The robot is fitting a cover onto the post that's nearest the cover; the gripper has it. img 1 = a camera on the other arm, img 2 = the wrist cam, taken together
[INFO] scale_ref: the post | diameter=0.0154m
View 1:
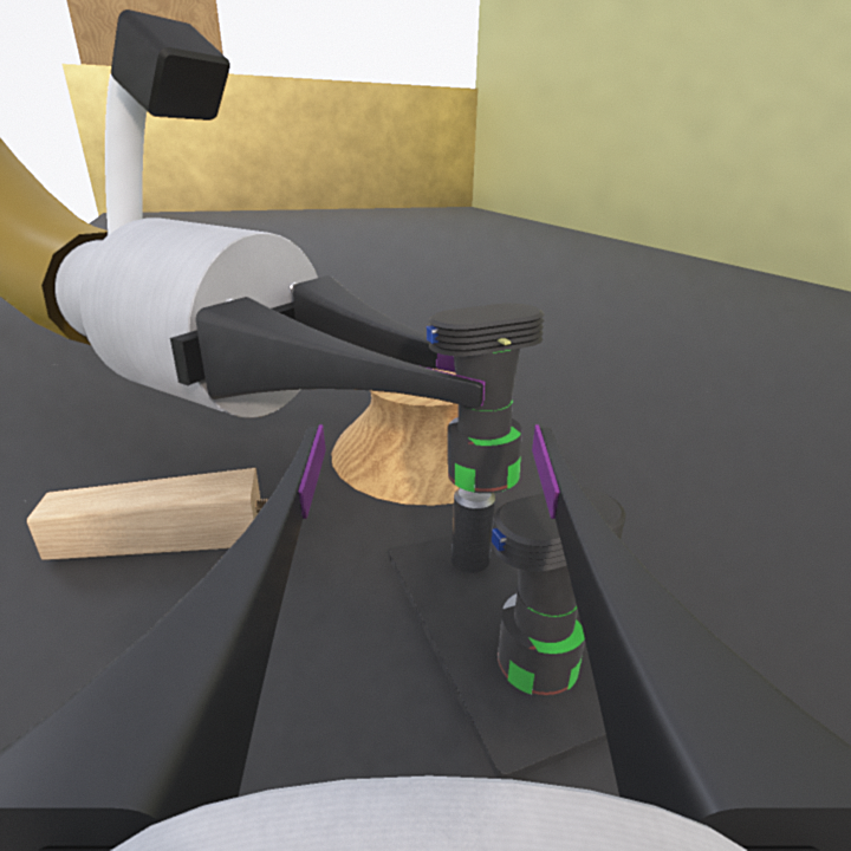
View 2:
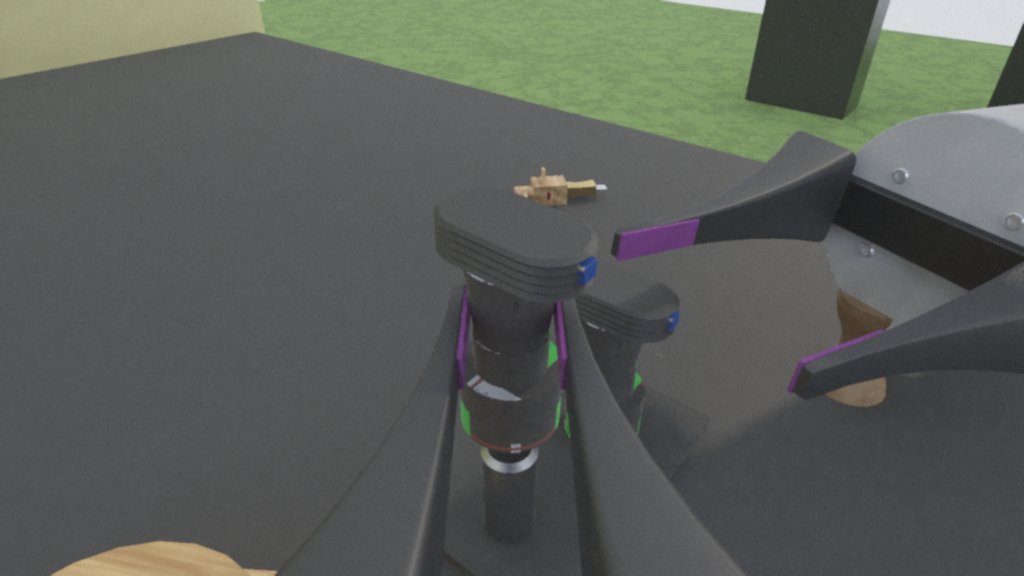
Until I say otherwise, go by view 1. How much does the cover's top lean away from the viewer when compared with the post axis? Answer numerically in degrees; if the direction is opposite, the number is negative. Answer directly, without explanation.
0
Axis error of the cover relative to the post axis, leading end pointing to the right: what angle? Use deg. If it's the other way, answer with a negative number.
2
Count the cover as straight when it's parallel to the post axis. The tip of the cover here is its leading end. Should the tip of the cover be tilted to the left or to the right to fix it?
The tip should be tilted to the left.
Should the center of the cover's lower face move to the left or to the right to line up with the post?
left
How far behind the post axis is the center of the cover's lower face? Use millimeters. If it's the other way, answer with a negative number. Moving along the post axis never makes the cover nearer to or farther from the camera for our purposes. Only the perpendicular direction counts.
-1
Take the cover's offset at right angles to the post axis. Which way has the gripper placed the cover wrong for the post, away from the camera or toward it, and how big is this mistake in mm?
Toward the camera, 1 mm.
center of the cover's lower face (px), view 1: x=483, y=474
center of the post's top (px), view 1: x=474, y=492
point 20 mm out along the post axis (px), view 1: x=478, y=445
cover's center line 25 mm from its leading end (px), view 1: x=484, y=411
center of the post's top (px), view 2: x=509, y=445
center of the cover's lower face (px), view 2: x=510, y=414
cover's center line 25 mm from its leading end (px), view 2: x=511, y=342
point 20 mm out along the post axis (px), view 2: x=509, y=390
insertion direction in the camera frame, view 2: [0.00, 0.83, 0.56]
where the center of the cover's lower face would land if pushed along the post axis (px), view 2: x=510, y=437
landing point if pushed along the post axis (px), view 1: x=481, y=494
